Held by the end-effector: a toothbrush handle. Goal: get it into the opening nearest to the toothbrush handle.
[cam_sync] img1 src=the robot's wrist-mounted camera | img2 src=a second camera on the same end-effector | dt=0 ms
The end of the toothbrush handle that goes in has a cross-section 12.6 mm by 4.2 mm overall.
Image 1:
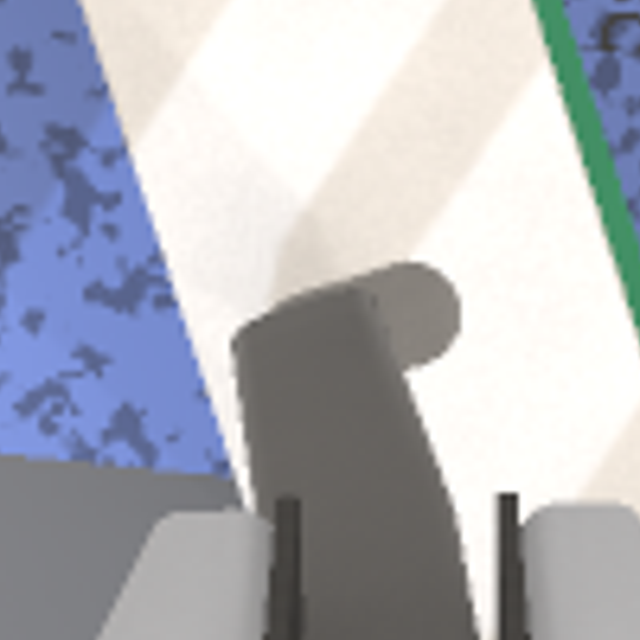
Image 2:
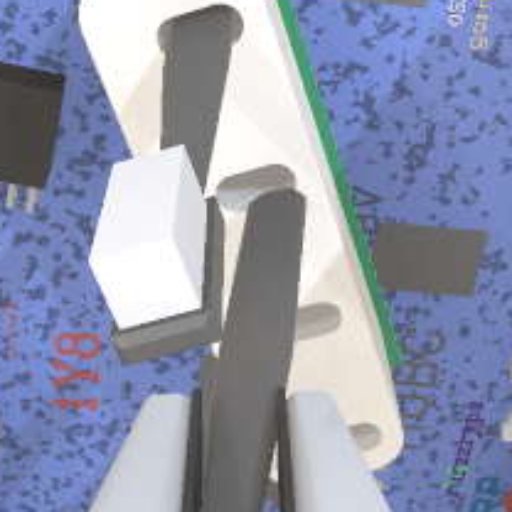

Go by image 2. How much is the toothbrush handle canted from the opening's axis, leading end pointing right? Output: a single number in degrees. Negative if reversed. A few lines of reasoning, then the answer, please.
Leading end at (278, 195)
50 mm back along its center line: (255, 348)
If it were straight, that would be at (289, 348)
The difference has a component of 33.9 px left
At about 6.17 px/mm, that's 33.9 / 6.17 = 5.5 mm
Its back end leans asin(5.5 / 50) = 6° that way, so its leading end points right
Final answer: 6

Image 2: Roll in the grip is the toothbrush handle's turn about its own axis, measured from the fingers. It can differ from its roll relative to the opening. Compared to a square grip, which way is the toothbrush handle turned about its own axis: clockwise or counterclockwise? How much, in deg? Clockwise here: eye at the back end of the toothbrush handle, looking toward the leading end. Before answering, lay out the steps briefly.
Across its leading end, its midline runs from (261, 198) to (295, 191)
Square in the fingers, that would run from (260, 194) to (296, 195)
So it's rolled about 15° counterclockwise
Final answer: counterclockwise, 15°
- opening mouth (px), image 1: (359, 329)
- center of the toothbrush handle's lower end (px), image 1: (302, 316)
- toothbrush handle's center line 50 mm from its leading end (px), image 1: (357, 532)
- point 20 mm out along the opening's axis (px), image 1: (354, 405)
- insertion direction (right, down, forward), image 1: [-0.02, -0.05, 1.00]
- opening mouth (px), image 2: (255, 188)
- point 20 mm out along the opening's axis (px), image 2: (257, 239)
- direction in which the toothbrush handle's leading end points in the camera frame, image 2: [0.09, -0.41, 0.91]
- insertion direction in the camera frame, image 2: [-0.02, -0.41, 0.91]
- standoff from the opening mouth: 0.6 mm
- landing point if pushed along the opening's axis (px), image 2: (278, 193)
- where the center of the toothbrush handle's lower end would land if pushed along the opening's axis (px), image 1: (302, 314)

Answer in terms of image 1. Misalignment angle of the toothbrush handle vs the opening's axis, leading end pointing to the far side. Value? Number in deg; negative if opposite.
1
